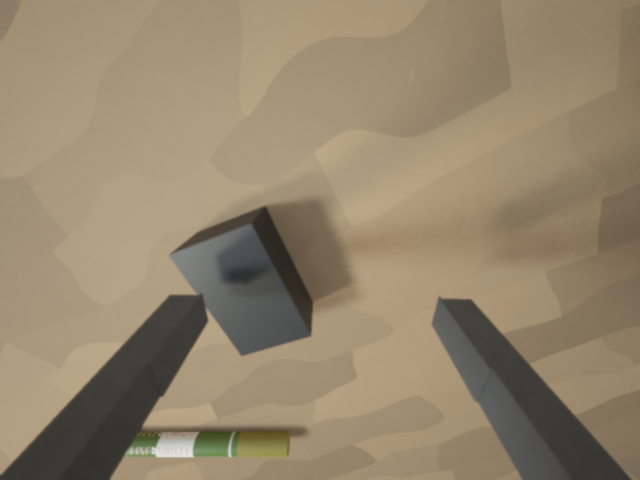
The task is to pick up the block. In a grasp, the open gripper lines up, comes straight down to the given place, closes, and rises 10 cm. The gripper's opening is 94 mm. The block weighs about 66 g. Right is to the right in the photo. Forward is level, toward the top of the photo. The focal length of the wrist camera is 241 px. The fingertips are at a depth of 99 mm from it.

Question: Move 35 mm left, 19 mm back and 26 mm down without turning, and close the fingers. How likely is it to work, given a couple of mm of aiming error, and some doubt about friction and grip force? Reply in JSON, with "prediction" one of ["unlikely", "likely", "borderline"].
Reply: {"prediction": "likely"}

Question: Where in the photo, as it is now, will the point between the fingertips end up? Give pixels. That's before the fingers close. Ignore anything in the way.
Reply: (255, 304)

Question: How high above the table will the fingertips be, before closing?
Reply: 15 mm
